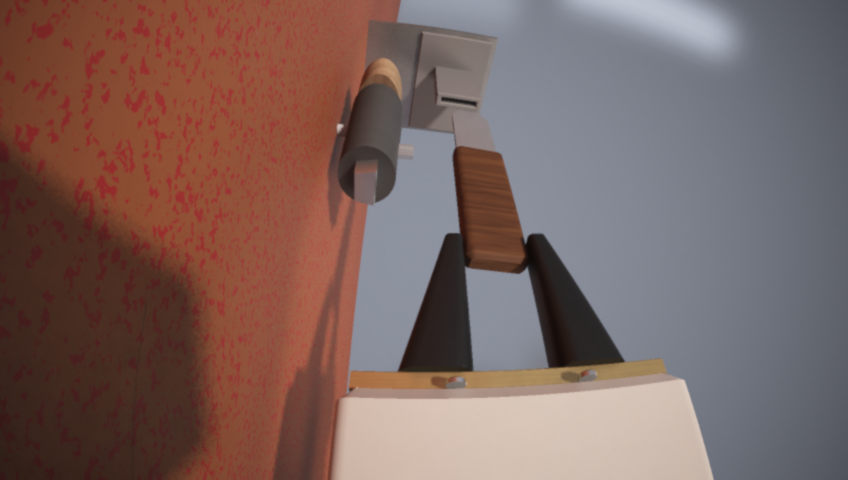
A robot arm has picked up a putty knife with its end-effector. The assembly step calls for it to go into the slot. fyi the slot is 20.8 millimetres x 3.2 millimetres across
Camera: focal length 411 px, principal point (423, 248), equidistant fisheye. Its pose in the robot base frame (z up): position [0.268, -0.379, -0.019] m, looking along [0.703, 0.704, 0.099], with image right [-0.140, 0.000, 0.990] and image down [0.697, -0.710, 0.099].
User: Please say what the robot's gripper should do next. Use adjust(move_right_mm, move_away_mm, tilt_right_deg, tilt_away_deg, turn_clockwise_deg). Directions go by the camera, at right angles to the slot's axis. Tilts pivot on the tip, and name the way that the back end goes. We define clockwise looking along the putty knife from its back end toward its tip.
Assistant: adjust(-4.5, 0.7, 0, 0, -2)

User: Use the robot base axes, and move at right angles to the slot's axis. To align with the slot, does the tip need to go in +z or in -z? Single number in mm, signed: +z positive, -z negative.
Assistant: -4

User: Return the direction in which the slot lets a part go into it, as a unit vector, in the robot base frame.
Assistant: [0.00, 1.00, 0.00]

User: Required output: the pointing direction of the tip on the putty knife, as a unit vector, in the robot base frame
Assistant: [0.00, 1.00, 0.00]

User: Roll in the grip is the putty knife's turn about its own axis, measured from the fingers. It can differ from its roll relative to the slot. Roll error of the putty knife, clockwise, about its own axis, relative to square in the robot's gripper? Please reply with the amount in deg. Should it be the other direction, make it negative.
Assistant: 10.0

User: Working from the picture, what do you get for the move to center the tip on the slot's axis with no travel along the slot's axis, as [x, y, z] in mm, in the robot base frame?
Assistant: [2.3, 0.0, -3.9]
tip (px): (468, 112)
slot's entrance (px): (458, 102)
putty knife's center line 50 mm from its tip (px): (478, 161)
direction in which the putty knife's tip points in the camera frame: [0.00, -0.71, 0.70]
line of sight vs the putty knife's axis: 26.9°
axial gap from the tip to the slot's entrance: 17 mm
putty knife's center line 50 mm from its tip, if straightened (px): (478, 161)
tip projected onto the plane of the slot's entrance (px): (465, 99)
